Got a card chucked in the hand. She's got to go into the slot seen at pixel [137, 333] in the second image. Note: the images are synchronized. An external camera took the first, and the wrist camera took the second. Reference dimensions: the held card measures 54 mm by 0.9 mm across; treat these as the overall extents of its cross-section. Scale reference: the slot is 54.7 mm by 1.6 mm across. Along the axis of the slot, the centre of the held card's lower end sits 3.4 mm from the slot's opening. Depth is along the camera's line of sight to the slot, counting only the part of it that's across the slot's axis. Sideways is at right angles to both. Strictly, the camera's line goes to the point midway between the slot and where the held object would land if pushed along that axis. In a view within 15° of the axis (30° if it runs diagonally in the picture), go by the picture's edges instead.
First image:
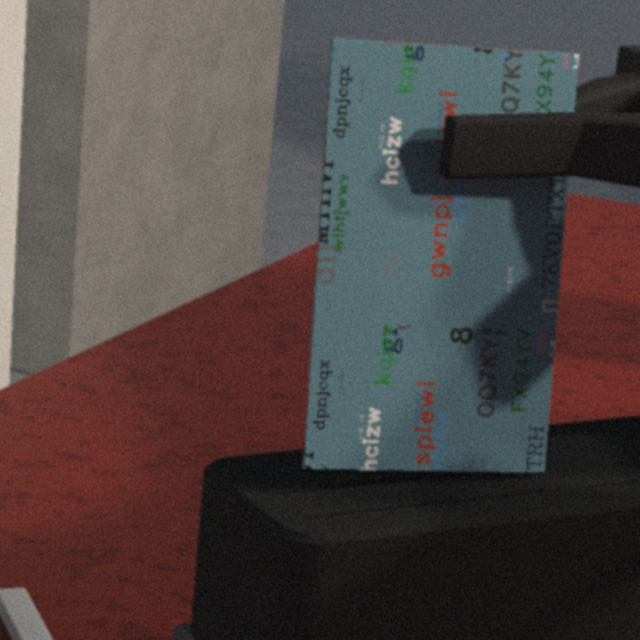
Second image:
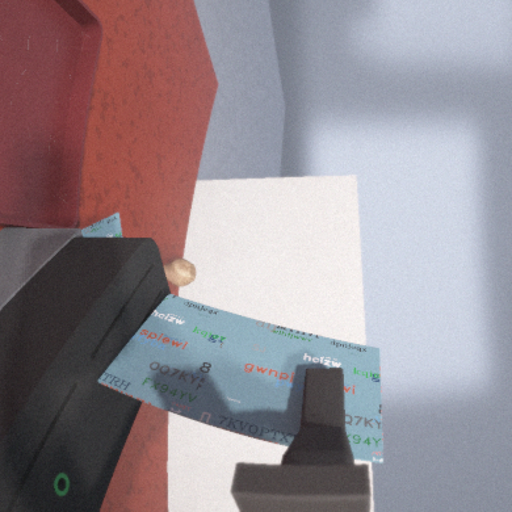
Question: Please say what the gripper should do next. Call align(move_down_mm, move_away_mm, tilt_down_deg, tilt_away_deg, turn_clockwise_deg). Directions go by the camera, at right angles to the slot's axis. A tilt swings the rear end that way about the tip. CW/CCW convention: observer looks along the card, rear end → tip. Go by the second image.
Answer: align(0.5, 6.5, -14, -6, -5)
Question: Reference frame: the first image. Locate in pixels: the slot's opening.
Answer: (392, 480)
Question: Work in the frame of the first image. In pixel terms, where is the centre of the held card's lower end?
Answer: (424, 471)
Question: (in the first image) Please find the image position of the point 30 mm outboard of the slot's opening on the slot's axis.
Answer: (408, 342)
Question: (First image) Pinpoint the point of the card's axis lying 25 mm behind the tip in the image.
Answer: (433, 349)
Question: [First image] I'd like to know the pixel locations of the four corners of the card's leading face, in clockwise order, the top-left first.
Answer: (308, 468), (535, 472), (538, 473), (310, 469)
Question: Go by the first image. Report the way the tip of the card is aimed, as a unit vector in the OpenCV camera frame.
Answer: [-0.04, 0.99, 0.15]
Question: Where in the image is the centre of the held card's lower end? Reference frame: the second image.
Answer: (137, 332)
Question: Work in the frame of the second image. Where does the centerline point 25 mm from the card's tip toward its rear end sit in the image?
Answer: (202, 355)
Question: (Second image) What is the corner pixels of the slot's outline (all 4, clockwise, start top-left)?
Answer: (161, 290), (162, 293), (109, 388), (108, 384)
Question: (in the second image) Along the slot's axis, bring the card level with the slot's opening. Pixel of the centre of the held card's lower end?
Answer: (129, 331)
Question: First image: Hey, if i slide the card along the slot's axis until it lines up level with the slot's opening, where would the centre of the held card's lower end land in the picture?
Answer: (422, 486)
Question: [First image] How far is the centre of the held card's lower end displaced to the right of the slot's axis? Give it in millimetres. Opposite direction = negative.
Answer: +6.3
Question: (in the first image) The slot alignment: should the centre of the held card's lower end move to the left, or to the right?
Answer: Left
